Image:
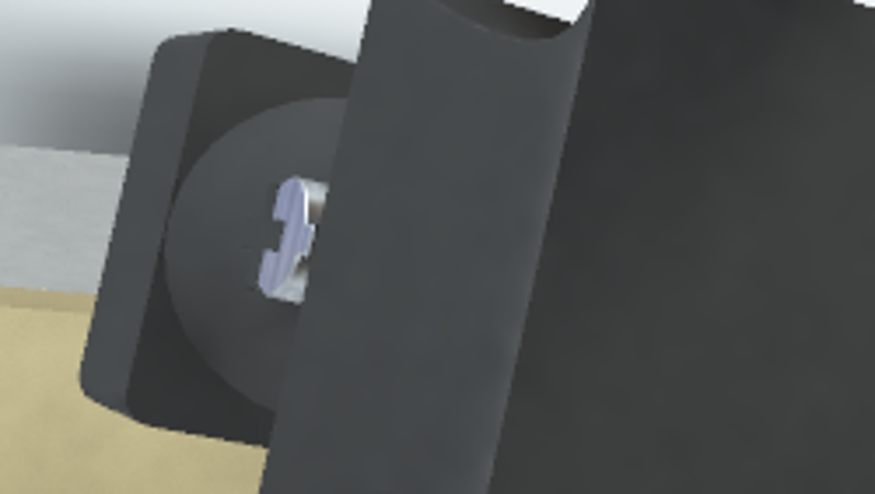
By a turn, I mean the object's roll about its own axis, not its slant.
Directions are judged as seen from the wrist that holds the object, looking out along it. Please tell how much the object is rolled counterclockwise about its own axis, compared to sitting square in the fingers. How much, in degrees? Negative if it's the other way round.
-12.8
